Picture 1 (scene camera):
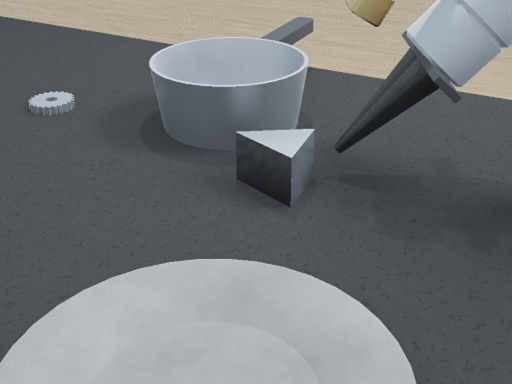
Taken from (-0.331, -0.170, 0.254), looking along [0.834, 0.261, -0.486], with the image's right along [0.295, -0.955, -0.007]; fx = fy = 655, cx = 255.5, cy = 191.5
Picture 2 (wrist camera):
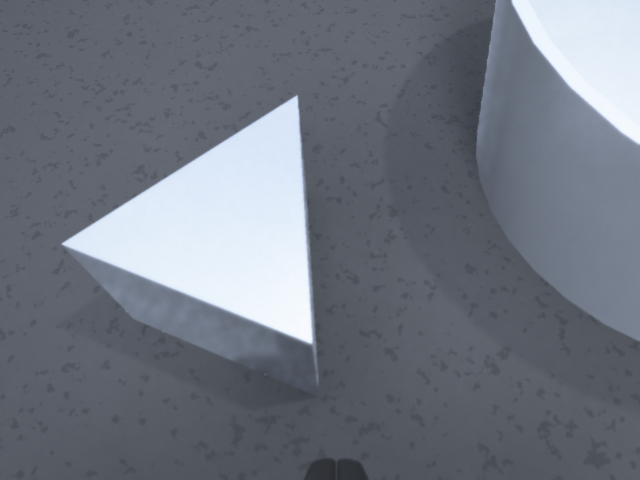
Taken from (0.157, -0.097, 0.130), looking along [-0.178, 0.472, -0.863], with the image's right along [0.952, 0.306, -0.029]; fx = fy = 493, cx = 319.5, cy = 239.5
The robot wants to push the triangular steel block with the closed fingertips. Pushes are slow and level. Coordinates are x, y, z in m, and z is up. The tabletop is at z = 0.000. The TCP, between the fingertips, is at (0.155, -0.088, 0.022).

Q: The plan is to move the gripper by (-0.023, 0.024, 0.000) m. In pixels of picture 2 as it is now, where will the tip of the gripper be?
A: (272, 330)

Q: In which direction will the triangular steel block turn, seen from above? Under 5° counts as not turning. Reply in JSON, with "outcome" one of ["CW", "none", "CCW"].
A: {"outcome": "CCW"}
